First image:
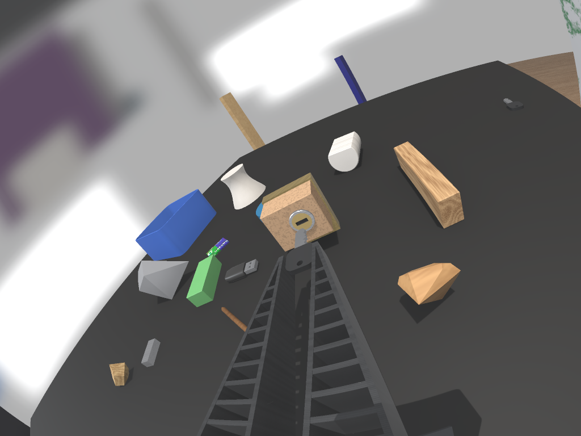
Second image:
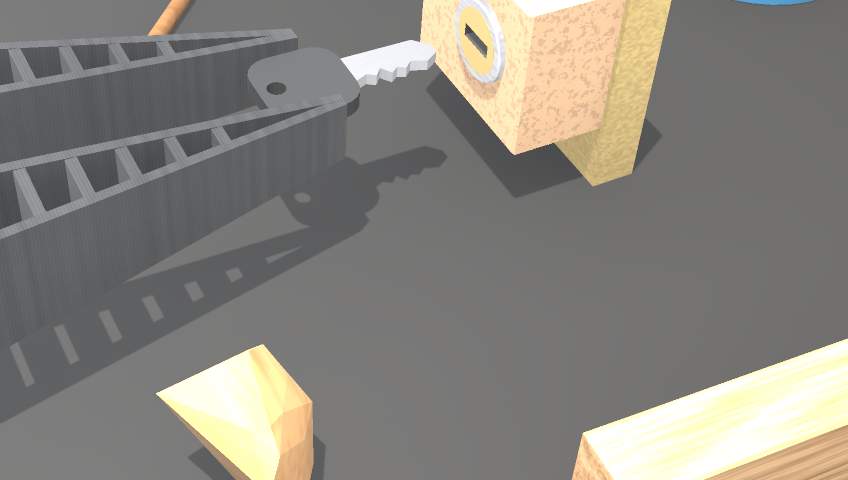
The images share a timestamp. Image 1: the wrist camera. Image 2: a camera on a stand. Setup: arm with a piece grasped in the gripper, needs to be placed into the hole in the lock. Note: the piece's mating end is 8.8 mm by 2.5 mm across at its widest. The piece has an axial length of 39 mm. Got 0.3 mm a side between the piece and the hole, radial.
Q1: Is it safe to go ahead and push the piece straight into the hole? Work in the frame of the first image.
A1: Yes. It's lined up and straight, so push it straight in.
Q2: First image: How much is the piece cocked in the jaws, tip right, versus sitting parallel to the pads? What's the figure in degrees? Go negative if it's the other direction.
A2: 0
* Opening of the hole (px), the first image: [301, 221]
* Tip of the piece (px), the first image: [301, 230]
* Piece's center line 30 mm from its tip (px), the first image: [301, 258]
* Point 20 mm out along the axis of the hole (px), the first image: [301, 238]
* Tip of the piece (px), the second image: [432, 53]
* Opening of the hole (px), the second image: [476, 40]
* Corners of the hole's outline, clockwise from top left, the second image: [465, 22], [487, 47], [486, 59], [464, 34]
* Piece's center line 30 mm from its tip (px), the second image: [301, 88]
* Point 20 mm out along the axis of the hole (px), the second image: [392, 63]
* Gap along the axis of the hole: 10.4 mm
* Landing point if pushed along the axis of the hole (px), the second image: [476, 41]
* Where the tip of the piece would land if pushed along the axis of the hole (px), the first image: [301, 221]
